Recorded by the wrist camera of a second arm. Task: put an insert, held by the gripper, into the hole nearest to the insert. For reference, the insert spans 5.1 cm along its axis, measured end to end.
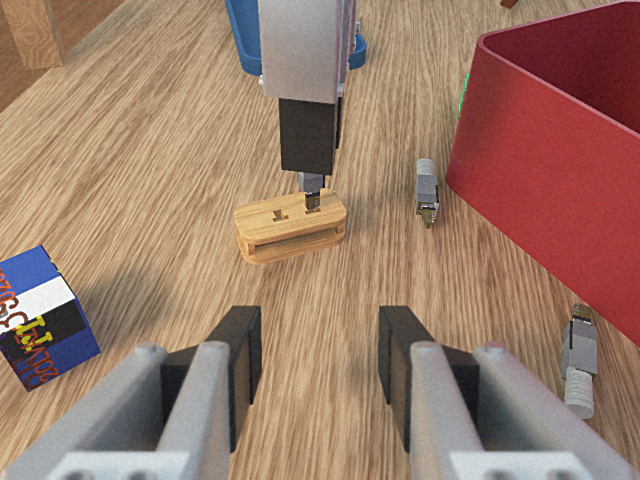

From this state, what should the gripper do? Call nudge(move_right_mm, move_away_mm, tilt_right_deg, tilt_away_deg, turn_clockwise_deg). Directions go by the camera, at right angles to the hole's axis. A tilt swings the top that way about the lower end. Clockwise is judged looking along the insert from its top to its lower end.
nudge(0.4, 0.0, 0, 0, 0)
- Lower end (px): (310, 206)
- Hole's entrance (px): (311, 208)
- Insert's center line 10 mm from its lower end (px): (310, 189)
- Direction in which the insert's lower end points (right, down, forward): [-0.03, 0.72, 0.69]
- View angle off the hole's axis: 50 deg
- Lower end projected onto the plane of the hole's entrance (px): (310, 208)
